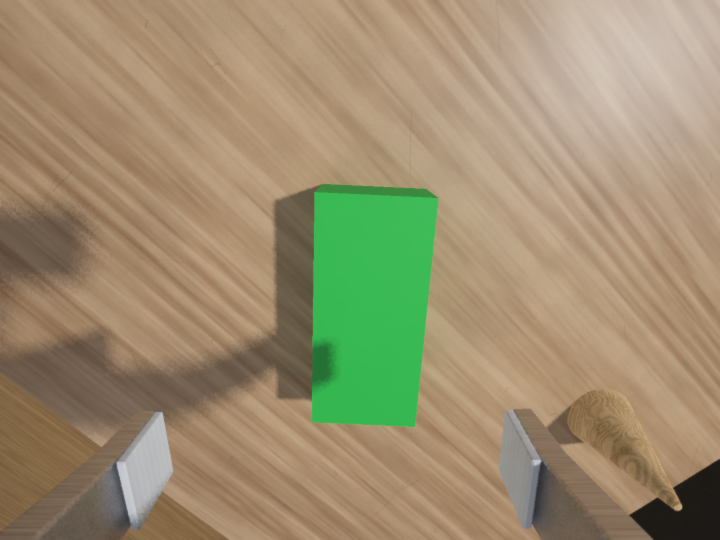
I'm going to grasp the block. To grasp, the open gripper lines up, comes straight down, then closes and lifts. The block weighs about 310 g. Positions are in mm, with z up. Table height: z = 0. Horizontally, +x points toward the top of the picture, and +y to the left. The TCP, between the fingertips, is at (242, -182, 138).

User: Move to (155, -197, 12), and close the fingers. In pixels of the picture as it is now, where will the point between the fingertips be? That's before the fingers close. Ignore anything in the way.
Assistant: (372, 417)

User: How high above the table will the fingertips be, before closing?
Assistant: 12 mm

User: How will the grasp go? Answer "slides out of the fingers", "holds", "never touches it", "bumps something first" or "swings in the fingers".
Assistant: never touches it
